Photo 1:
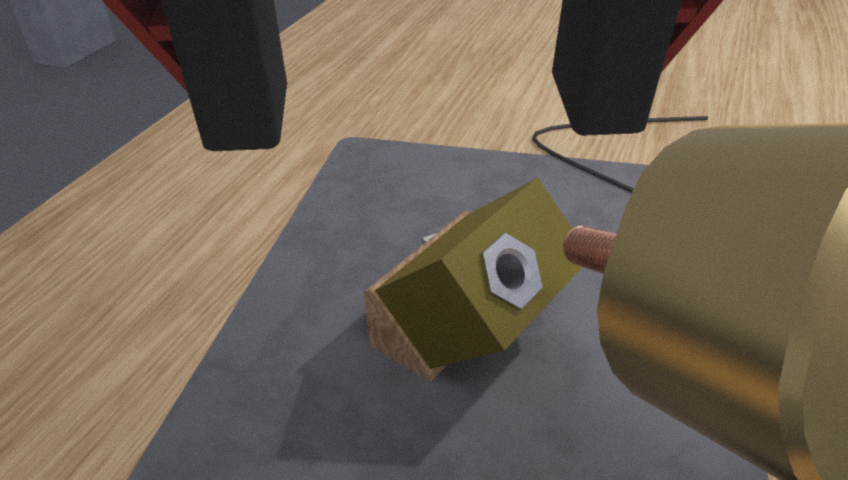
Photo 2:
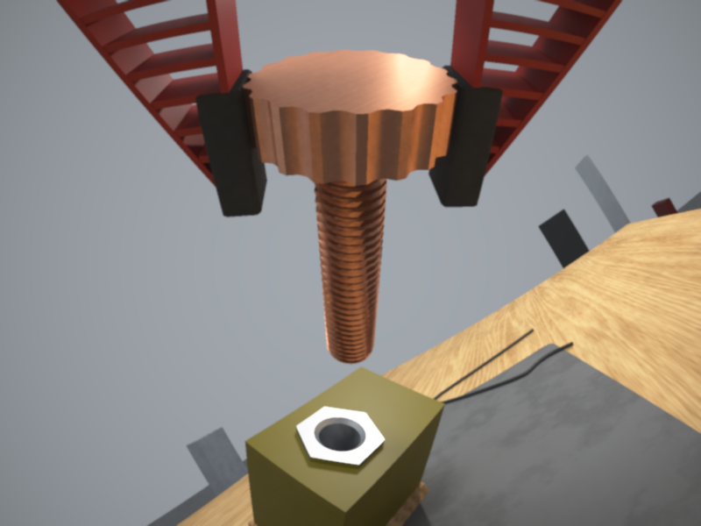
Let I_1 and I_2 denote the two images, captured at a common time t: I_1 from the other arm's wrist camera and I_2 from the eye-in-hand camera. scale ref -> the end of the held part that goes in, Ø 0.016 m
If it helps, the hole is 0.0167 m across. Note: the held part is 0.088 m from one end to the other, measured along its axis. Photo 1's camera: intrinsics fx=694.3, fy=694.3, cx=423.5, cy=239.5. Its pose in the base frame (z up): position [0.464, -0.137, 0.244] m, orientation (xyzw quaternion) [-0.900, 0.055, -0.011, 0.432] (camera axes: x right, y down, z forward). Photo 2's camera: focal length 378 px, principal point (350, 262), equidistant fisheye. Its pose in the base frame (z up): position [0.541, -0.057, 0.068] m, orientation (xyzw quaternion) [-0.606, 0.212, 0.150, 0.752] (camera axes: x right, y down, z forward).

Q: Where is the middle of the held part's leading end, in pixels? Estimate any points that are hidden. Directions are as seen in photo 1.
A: (578, 245)
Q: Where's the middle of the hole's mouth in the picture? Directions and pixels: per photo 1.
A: (513, 270)
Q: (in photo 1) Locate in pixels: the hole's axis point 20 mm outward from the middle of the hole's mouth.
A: (543, 258)
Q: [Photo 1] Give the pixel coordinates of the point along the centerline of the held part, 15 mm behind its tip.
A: (599, 250)
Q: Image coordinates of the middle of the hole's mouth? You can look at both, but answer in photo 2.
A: (340, 433)
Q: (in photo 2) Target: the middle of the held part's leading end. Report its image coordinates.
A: (350, 344)
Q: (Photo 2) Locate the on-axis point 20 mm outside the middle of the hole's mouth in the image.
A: (344, 394)
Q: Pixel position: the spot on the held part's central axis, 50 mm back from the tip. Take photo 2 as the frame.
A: (350, 231)
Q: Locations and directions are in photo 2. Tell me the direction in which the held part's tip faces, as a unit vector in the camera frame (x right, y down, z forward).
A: [0.00, 0.70, 0.72]
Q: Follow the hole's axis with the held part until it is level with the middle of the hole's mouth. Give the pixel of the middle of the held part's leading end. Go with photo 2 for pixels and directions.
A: (340, 433)
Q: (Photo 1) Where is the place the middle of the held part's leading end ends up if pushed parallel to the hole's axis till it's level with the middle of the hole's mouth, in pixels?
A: (513, 270)
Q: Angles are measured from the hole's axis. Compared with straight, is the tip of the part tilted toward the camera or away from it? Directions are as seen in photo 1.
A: The tip is tilted 22° away from the camera.
